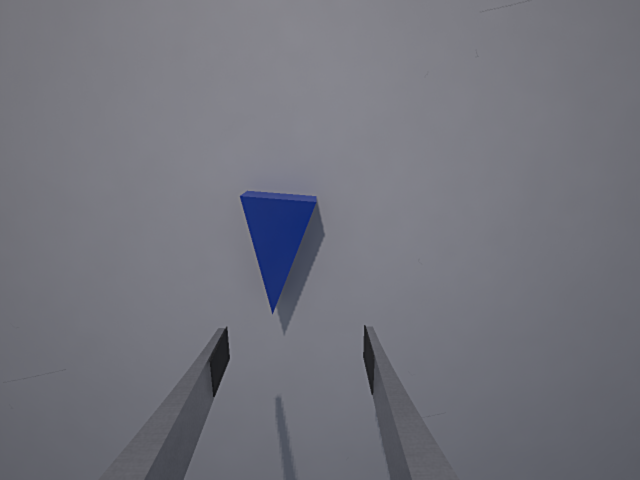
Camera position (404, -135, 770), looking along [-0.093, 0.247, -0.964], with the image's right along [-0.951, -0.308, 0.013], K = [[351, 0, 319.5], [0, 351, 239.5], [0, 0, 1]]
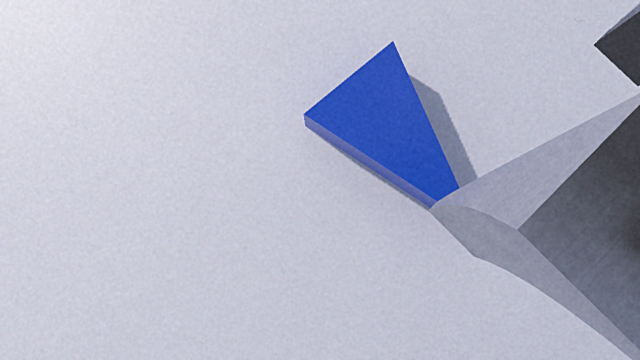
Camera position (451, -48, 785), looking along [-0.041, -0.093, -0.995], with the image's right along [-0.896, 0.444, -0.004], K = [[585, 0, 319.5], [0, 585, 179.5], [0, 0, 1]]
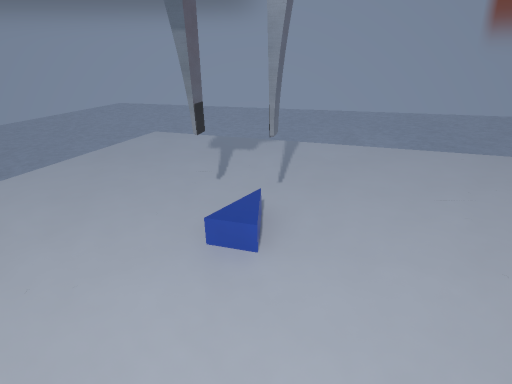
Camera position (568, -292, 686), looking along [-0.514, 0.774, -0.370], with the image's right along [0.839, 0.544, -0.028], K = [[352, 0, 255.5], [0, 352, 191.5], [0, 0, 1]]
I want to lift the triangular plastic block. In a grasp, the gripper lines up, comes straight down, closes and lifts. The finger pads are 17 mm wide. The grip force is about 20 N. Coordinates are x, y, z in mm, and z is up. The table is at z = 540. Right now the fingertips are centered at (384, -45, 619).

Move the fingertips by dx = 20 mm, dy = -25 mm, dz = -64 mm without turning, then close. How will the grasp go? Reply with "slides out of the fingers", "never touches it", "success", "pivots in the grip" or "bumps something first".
success
